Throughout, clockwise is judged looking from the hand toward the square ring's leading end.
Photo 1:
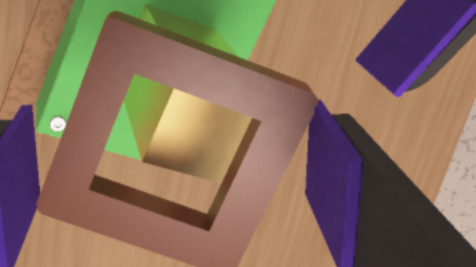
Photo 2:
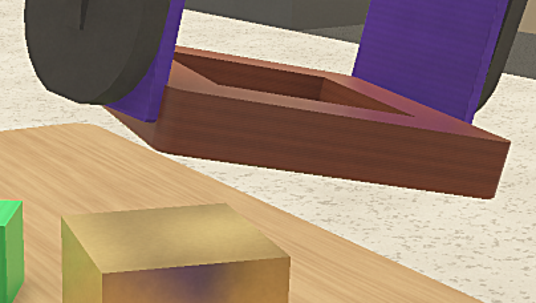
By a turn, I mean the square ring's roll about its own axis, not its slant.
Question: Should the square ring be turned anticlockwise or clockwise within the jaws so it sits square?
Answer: anticlockwise
